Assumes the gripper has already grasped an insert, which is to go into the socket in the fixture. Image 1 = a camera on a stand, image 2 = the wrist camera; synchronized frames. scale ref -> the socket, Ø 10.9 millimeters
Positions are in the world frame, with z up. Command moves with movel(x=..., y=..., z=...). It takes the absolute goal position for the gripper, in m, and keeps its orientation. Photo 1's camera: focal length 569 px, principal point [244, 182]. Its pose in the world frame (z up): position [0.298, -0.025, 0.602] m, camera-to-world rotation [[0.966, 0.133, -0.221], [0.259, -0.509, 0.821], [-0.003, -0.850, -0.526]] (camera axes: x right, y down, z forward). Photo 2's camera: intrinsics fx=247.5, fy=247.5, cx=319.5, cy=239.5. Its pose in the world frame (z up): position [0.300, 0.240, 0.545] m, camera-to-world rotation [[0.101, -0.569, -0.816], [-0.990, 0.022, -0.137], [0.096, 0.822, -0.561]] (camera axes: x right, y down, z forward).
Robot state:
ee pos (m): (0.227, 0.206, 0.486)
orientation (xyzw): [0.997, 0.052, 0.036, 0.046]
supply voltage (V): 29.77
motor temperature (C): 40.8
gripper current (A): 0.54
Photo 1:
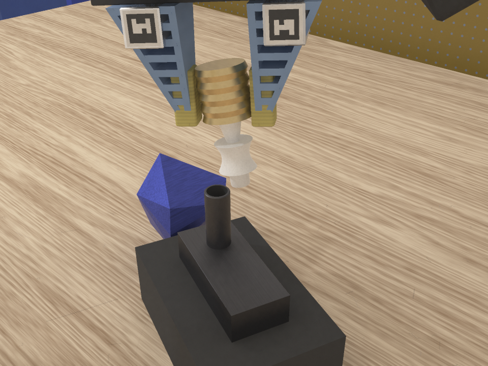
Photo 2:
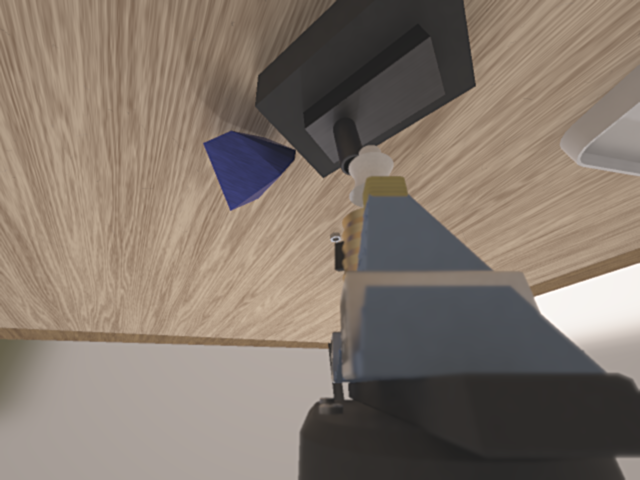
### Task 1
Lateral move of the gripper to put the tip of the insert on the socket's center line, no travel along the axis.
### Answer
movel(x=0.214, y=0.209, z=0.486)
